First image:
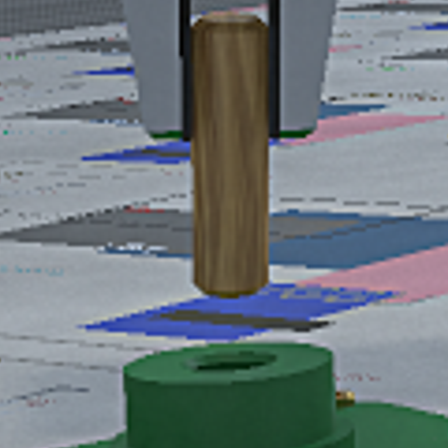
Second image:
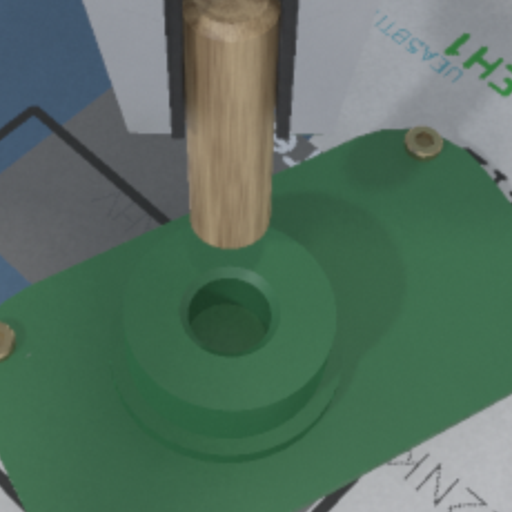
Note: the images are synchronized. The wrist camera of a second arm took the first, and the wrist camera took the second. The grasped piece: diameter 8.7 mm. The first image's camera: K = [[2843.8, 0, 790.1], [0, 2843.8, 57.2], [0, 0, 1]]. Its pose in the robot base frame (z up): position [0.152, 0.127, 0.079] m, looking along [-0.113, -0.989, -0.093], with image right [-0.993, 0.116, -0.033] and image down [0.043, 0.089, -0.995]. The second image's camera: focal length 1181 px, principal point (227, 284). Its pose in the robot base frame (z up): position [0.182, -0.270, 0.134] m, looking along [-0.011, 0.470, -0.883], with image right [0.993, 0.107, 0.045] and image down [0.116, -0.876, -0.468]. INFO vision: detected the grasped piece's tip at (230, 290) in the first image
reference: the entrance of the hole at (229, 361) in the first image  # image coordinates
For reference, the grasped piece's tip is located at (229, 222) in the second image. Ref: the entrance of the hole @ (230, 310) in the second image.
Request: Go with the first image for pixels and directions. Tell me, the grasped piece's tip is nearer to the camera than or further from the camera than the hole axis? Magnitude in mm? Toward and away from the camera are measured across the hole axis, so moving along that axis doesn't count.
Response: 6.1 mm nearer
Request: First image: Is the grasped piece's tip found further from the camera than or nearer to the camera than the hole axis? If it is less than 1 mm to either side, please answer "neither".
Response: nearer
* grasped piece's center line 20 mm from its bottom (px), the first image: (229, 121)
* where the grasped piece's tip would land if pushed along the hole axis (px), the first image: (234, 371)
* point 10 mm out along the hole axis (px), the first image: (224, 277)
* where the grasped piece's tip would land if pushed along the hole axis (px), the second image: (226, 264)
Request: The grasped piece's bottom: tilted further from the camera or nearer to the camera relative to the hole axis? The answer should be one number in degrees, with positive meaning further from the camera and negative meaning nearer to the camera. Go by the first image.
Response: 7
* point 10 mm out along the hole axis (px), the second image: (234, 268)
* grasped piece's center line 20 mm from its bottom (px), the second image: (230, 94)
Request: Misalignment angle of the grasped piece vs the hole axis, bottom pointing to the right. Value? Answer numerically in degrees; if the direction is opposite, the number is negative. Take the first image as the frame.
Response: -3
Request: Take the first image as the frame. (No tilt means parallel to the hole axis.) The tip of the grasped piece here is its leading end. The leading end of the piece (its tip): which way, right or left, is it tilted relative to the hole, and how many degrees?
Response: Left, 3°
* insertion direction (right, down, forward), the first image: [0.03, 1.00, 0.09]
